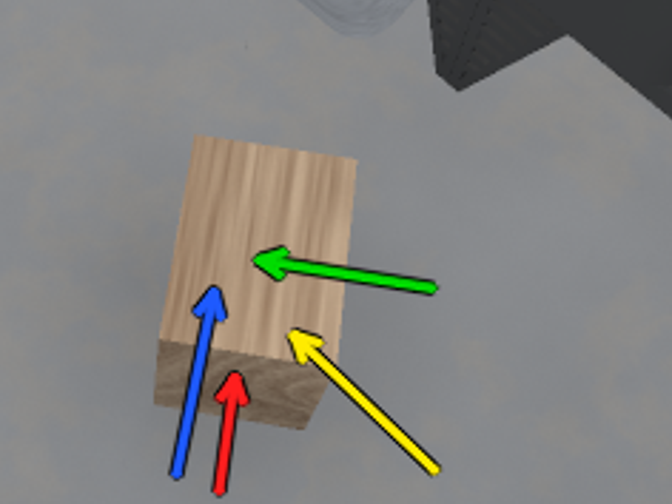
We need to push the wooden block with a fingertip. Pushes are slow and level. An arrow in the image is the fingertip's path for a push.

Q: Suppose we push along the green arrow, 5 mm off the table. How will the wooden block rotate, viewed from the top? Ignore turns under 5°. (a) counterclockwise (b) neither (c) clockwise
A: a
